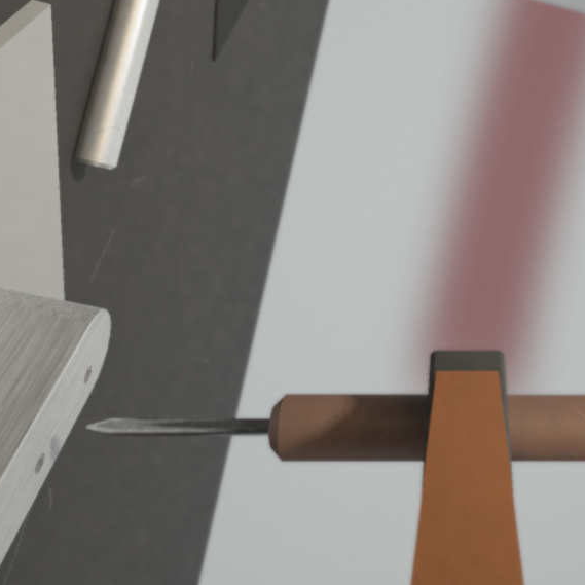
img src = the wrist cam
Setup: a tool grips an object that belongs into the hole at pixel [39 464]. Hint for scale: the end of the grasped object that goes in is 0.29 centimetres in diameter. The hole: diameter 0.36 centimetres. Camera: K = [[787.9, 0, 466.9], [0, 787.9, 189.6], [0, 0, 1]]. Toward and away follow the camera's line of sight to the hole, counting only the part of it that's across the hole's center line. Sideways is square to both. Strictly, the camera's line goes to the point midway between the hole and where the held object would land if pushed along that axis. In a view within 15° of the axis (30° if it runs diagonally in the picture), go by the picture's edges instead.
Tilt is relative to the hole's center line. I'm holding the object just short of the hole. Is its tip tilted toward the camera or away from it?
Away from the camera.
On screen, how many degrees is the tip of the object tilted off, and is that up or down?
10°, down
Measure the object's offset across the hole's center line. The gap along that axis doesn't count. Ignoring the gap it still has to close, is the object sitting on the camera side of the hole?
Yes
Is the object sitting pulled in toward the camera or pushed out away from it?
Pulled in toward the camera, 3.6 mm.
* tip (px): [86, 426]
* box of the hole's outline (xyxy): [34, 453, 44, 474]
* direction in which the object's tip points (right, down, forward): [-1.00, -0.01, -0.02]
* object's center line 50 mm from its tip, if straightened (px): [370, 479]
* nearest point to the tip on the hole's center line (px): [77, 470]
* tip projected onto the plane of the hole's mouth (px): [49, 419]
